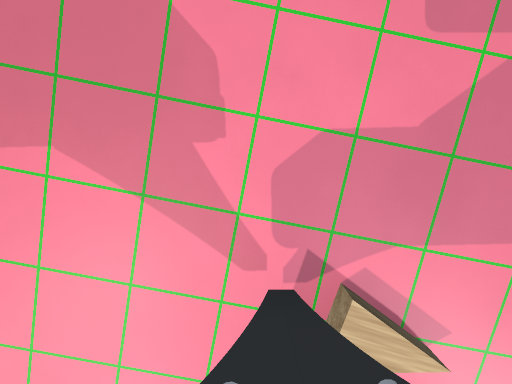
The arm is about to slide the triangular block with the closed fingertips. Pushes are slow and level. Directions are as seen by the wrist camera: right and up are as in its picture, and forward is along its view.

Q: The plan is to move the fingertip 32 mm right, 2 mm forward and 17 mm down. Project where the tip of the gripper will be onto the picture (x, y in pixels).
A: (345, 328)

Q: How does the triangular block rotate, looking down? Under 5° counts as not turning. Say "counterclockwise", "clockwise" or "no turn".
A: no turn

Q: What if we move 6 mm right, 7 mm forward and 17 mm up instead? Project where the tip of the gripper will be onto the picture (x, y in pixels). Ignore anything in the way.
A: (292, 257)

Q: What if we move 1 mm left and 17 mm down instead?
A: (279, 331)

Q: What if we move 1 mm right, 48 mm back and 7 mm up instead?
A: (303, 346)

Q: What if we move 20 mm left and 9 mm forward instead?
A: (241, 289)

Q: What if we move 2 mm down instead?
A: (280, 300)
